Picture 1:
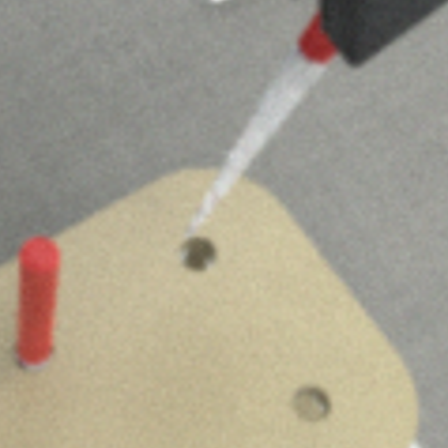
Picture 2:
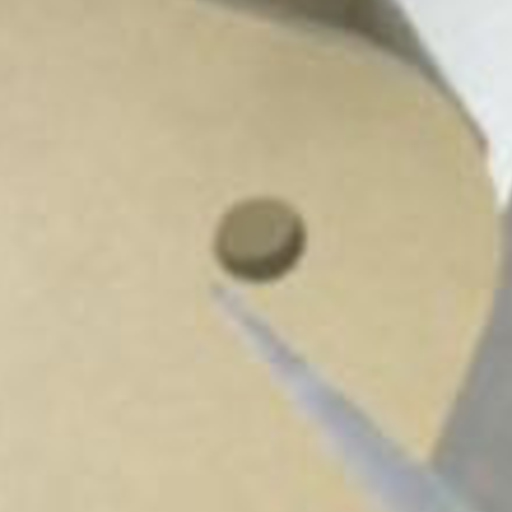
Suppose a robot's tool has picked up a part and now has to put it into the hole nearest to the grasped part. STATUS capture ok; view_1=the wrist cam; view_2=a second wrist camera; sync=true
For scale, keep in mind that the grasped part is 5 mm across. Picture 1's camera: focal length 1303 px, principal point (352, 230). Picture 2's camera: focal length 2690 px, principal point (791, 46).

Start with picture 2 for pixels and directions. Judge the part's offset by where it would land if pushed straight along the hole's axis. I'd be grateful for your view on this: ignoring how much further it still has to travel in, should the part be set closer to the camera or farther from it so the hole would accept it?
farther
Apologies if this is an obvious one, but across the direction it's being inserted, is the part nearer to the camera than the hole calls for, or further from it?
nearer
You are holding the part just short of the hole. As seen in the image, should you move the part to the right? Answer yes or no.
Yes
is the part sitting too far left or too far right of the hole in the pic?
too far left
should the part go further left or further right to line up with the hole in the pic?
further right
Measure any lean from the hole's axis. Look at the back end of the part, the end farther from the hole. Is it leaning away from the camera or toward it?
Away
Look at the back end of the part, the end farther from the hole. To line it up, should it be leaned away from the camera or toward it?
Toward it
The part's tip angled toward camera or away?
toward
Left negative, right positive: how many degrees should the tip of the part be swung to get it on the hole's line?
15°
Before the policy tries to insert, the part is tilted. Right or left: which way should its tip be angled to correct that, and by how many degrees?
Right, 15 degrees
